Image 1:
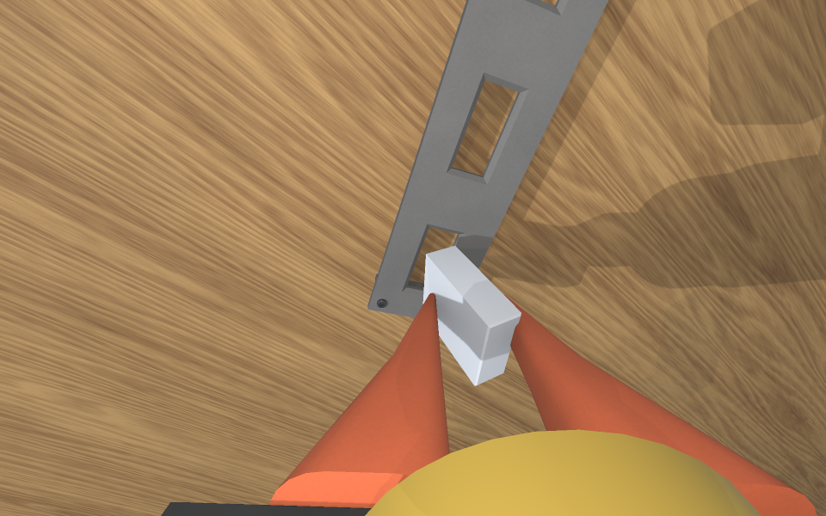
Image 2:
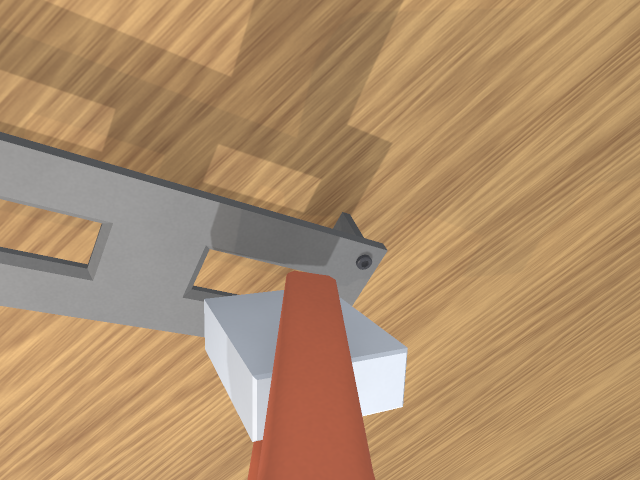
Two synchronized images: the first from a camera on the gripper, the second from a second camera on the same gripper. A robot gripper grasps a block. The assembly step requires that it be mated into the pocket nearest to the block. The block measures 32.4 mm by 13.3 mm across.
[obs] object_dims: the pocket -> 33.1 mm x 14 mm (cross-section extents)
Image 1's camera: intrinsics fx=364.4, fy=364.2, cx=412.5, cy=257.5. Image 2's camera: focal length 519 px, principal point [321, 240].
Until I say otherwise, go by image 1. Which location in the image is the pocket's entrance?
[432, 263]
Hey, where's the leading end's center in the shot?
[437, 279]
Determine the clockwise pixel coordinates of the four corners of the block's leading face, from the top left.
[426, 253], [452, 246], [446, 301], [423, 309]
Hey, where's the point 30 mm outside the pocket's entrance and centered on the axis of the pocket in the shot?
[444, 306]
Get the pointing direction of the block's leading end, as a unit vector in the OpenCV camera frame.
[-0.45, -0.56, 0.70]
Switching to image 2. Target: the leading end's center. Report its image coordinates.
[265, 315]
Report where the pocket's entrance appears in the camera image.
[257, 285]
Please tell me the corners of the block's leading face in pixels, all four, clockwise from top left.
[206, 300], [320, 287], [319, 328], [206, 345]
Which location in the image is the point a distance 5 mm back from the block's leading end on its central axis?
[272, 322]
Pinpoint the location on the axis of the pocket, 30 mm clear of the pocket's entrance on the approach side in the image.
[280, 366]
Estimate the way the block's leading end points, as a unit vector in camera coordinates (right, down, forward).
[-0.41, -0.23, 0.88]
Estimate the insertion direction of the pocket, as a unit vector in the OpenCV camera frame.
[-0.27, -0.56, 0.78]
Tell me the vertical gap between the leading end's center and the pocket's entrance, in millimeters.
12.3 mm
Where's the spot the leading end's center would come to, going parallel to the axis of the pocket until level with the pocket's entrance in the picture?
[257, 285]
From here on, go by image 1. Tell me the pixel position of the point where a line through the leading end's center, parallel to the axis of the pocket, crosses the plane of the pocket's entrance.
[432, 263]
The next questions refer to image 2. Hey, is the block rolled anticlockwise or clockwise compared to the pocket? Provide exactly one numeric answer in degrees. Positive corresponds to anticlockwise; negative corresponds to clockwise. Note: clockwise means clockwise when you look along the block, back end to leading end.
+18
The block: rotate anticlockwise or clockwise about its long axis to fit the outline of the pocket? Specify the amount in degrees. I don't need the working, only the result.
clockwise, 18 deg
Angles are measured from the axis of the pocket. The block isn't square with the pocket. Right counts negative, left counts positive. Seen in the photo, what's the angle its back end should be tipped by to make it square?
12°
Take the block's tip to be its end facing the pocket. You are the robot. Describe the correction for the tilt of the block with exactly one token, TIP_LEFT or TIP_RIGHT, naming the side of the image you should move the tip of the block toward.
TIP_RIGHT
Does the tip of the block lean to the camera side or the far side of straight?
It leans to the far side, by 18°.
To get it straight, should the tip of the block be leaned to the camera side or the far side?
Lean it 18° to the camera side.
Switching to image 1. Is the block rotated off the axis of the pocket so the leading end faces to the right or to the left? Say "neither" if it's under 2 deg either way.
left
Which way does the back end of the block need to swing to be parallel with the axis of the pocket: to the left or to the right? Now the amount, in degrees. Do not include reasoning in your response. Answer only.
left, 18 deg
